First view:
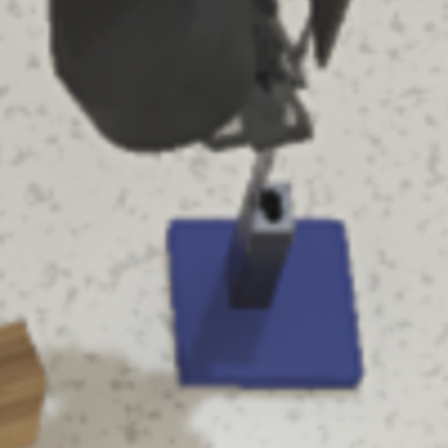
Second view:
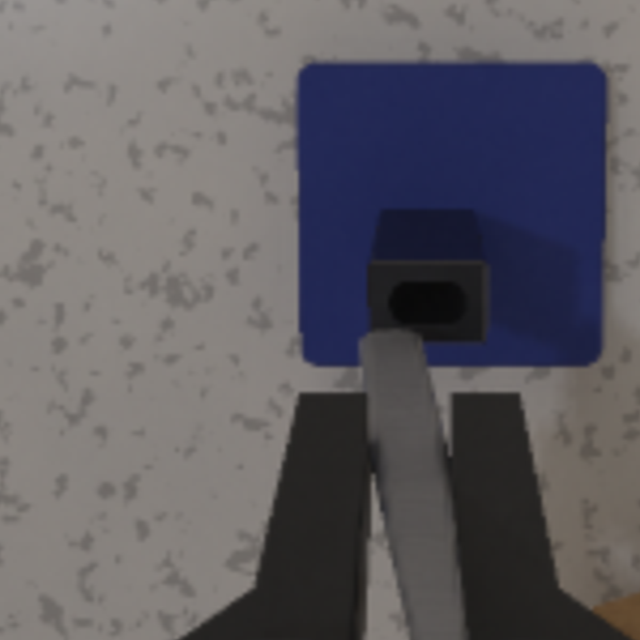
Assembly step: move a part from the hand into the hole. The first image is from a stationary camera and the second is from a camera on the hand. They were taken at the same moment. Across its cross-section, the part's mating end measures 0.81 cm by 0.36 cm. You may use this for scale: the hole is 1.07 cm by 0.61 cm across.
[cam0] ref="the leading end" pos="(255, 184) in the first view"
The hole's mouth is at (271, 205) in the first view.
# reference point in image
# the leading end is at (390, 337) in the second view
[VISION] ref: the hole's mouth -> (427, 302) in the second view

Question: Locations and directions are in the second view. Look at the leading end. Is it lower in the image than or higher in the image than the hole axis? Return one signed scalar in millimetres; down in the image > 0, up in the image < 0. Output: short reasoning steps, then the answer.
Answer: Leading end at (390, 337), hole at (427, 302)
Gap along the axis ≈ 2.5 mm
Pushed straight in, it lands at (390, 332)
Its miss has a component of 29.9 px down in the image
Scale that way ≈ 7.23 px/mm
Offset = 29.9 / 7.23 = 4.1 mm
=> 4.1
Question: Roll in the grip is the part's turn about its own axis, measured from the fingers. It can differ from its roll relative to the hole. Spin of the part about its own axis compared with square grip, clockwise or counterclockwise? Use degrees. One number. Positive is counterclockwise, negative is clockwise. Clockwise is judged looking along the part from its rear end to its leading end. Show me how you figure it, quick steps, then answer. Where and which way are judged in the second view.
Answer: Across its leading end, its midline runs from (371, 337) to (408, 336)
Square in the fingers, that would run from (371, 337) to (408, 337)
So it's rolled about 1° counterclockwise
=> 1
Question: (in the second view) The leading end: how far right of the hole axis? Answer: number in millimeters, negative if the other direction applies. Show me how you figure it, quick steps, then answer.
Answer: Leading end at (390, 337), hole at (427, 302)
Gap along the axis ≈ 2.5 mm
Pushed straight in, it lands at (390, 332)
Its miss has a component of 37.4 px left
Scale that way ≈ 7.4 px/mm
Offset = 37.4 / 7.4 = 5.1 mm
=> -5.1
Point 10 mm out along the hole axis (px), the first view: (277, 187)
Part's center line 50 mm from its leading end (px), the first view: (286, 96)
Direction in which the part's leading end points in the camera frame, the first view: [-0.02, 0.50, 0.86]
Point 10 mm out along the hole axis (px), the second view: (427, 320)
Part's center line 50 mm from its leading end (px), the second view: (410, 463)
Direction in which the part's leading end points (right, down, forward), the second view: [-0.07, -0.14, 0.99]
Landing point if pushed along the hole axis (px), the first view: (254, 189)
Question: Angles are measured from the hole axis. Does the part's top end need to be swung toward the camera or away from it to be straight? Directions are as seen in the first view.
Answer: The top end needs to be swung away from the camera.
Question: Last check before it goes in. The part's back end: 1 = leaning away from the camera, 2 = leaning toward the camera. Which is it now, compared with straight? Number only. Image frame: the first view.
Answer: 2
